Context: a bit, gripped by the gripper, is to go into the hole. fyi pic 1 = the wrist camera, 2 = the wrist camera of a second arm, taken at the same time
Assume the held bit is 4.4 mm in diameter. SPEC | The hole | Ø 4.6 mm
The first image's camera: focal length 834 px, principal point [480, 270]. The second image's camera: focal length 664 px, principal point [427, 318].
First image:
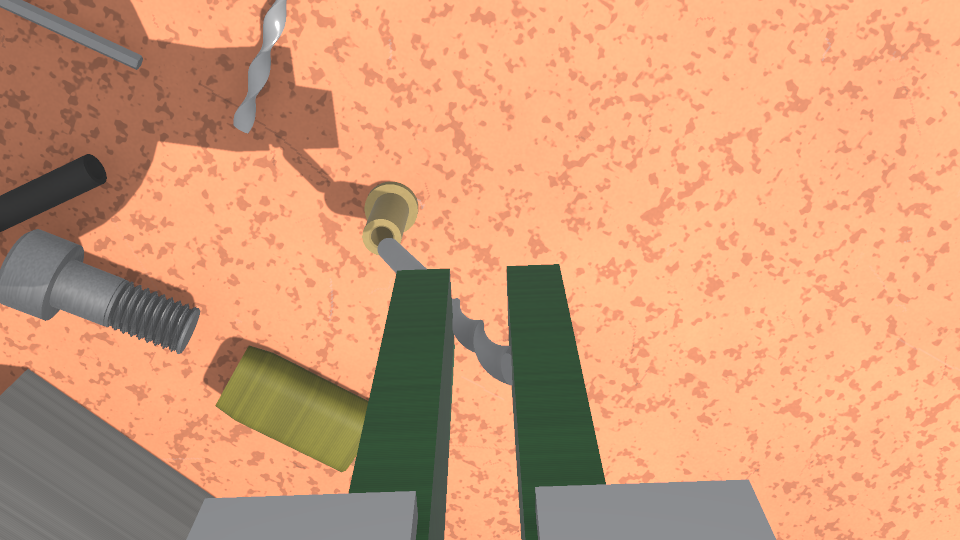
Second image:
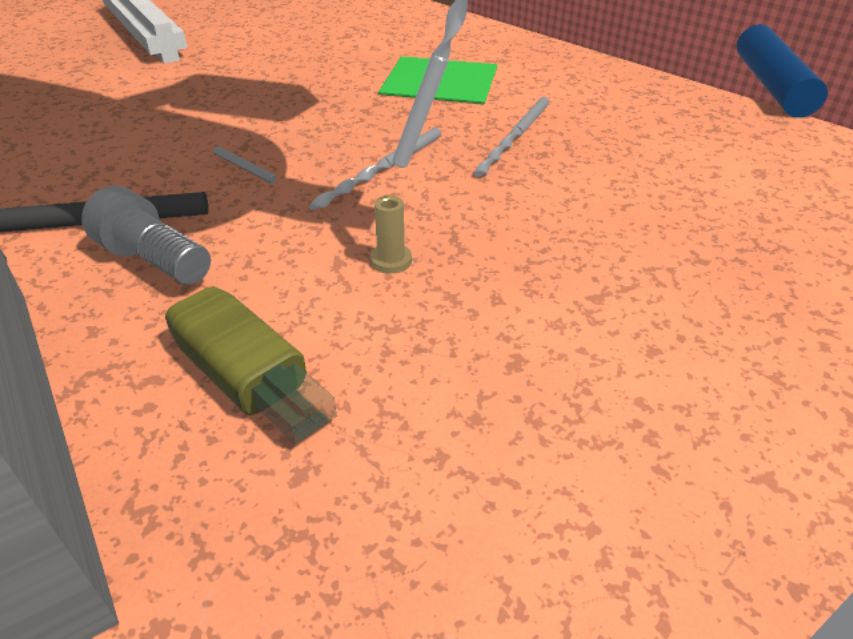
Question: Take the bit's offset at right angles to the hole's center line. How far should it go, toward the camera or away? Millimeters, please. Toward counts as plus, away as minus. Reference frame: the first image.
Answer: -2.8 mm
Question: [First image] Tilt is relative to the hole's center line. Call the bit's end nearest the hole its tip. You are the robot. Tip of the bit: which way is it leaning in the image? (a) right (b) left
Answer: b
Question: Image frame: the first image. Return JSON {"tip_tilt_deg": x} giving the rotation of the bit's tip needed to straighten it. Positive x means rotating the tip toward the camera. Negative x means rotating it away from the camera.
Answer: {"tip_tilt_deg": 14.1}
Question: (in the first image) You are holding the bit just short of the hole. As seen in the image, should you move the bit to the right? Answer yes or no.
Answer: No
